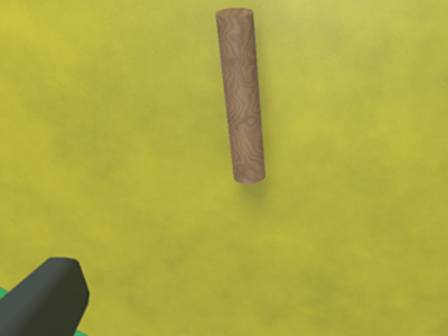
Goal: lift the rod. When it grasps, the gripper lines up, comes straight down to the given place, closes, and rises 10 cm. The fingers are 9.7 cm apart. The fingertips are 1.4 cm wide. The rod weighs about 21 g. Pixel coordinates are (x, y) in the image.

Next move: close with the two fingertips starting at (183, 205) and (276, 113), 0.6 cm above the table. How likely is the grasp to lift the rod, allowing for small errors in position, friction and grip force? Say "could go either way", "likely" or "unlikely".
could go either way
